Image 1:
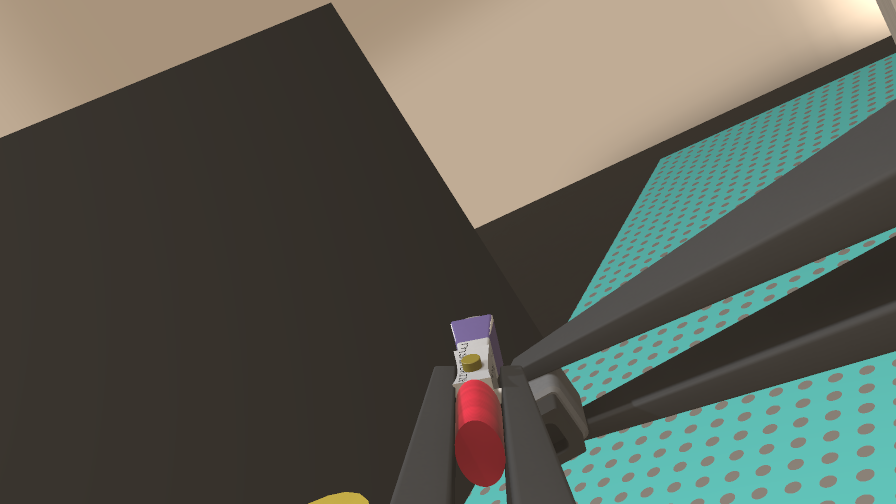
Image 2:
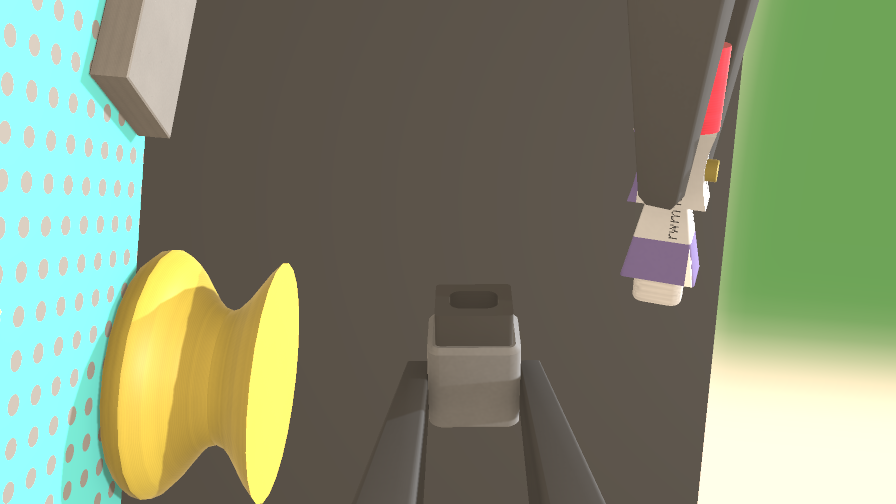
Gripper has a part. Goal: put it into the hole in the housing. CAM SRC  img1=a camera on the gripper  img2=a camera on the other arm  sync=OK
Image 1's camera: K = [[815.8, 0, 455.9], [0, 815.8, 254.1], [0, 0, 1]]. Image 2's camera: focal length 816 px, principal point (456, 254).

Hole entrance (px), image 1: (551, 440)
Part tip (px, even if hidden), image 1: (476, 333)
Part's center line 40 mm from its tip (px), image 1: (479, 437)
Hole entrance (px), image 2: (473, 299)
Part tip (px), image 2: (656, 295)
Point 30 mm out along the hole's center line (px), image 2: (473, 140)
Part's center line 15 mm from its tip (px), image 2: (666, 219)
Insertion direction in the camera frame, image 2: [0.01, 0.89, 0.46]
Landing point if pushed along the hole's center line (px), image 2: (656, 300)
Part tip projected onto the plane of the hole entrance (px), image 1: (476, 331)
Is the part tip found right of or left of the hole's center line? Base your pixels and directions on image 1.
Left
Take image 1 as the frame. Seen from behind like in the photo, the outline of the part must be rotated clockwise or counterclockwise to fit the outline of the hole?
counterclockwise
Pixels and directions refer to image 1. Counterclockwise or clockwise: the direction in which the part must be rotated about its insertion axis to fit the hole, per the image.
counterclockwise
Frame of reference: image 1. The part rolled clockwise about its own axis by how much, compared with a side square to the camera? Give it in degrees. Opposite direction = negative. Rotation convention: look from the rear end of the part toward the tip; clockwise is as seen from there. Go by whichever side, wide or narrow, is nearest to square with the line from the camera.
-10.6
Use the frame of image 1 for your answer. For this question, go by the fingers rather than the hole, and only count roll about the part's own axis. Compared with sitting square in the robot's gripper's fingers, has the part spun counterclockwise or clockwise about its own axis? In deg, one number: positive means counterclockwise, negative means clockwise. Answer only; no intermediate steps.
11.8
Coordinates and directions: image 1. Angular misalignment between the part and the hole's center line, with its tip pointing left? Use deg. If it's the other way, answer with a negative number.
0.0
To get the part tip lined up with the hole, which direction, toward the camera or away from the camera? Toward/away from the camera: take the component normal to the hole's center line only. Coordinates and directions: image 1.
Away
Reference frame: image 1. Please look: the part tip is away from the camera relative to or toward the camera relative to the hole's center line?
Toward
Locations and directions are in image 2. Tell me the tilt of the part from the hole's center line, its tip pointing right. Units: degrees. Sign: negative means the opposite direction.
0.0
